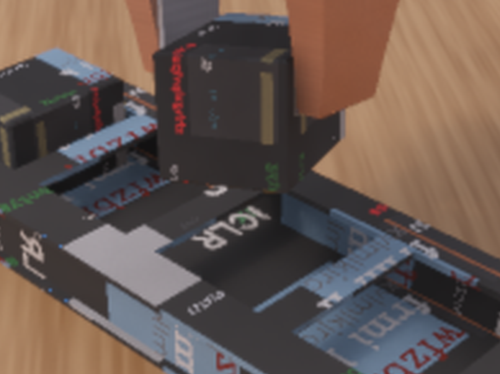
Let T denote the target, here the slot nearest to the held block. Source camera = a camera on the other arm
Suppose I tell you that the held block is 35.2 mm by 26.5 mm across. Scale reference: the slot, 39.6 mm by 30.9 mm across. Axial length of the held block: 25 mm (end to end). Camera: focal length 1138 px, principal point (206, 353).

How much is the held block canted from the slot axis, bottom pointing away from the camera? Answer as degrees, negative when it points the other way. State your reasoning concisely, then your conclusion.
If it were straight, the held block would be seen about 60° from end-on
It's seen about 71° from end-on
Its rear end leans 71 - 60 = 11° away from the camera, so its bottom points towards the camera
Final answer: -11
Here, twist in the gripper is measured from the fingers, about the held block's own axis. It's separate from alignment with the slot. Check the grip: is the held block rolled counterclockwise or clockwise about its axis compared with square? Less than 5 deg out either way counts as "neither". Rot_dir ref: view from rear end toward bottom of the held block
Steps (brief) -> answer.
Across its bottom, its midline runs from (199, 153) to (315, 165)
Square in the fingers, that would run from (212, 146) to (303, 172)
So it's rolled about 22° counterclockwise
Final answer: Counterclockwise
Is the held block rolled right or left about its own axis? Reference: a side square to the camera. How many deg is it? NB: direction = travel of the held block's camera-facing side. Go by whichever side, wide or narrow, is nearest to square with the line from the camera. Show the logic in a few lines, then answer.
Across its bottom, its midline runs from (199, 153) to (315, 165)
Square to the camera, that would run from (193, 160) to (319, 157)
So it's rolled about 22° left
Final answer: 22 deg left
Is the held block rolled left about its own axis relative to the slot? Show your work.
Across its bottom, its midline runs from (199, 153) to (315, 165)
Matched to the slot, that would run from (212, 146) to (303, 172)
So it's rolled about 22° right
Final answer: No
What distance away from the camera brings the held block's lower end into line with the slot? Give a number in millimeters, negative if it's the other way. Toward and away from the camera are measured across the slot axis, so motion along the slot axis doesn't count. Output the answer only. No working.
4.0
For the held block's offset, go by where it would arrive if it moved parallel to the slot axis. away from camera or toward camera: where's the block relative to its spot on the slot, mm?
toward camera, 4.0 mm
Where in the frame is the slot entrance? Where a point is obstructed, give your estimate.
(268, 242)
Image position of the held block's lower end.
(256, 159)
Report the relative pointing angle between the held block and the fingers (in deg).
2
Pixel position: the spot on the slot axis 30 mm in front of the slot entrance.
(272, 118)
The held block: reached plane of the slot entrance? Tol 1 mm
No
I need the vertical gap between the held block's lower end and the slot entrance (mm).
23.0
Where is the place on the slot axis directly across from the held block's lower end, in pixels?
(271, 149)
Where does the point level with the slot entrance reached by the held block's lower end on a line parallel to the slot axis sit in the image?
(254, 252)
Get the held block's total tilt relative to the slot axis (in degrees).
11
